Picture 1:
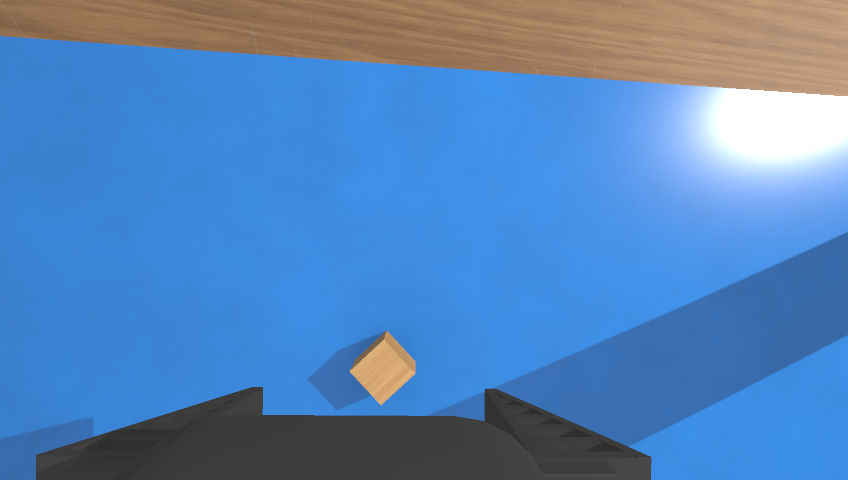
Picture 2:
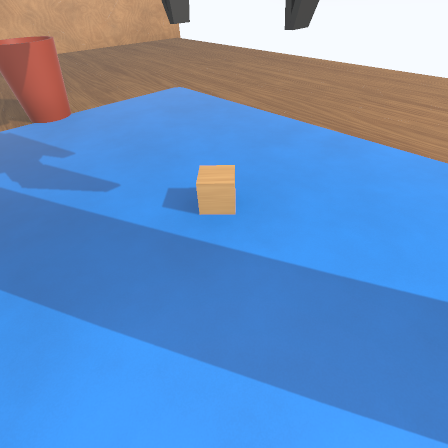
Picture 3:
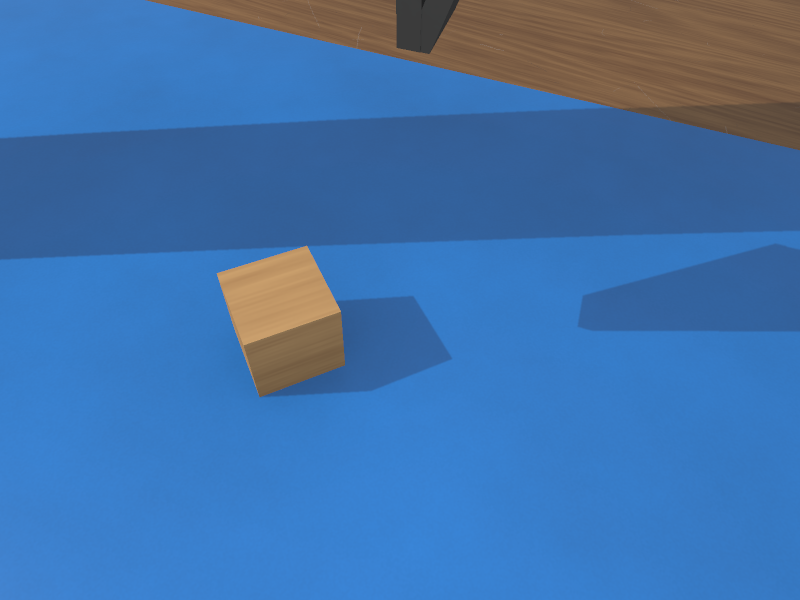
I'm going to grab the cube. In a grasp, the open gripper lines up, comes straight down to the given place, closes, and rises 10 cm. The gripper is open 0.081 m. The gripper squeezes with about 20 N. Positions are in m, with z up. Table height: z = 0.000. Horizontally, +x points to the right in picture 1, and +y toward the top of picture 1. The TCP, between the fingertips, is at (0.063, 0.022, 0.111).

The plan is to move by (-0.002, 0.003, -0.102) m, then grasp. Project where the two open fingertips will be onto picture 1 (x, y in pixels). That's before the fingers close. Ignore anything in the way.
(317, 336) and (453, 337)

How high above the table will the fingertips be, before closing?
0.009 m

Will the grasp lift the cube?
No

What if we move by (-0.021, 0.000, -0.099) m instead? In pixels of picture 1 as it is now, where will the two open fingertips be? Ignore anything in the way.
(285, 342) and (423, 343)

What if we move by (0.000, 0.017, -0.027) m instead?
(284, 341) and (474, 343)

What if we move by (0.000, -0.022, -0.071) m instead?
(308, 395) and (463, 396)

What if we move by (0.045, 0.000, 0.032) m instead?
(381, 442) and (653, 443)

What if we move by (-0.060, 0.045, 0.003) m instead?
(90, 281) and (319, 284)

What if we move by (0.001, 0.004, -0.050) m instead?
(301, 357) and (470, 358)
